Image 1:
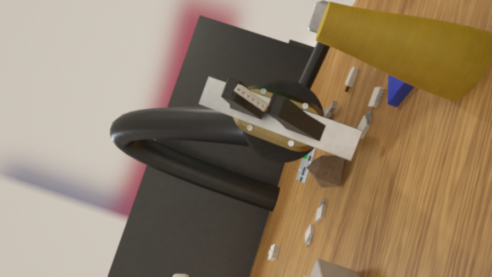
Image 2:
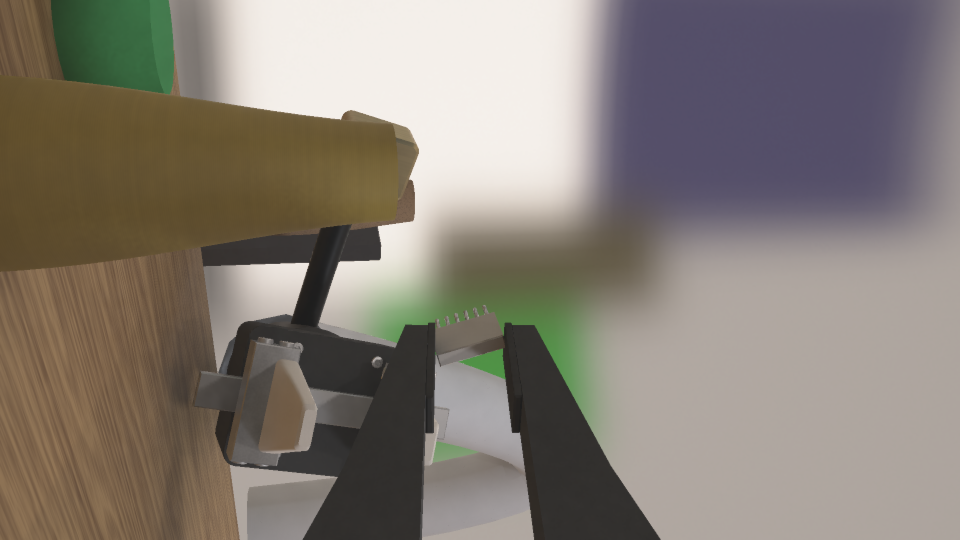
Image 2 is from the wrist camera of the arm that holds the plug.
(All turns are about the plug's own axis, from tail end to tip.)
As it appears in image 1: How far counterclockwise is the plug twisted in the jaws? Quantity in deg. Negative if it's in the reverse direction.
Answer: -15.2
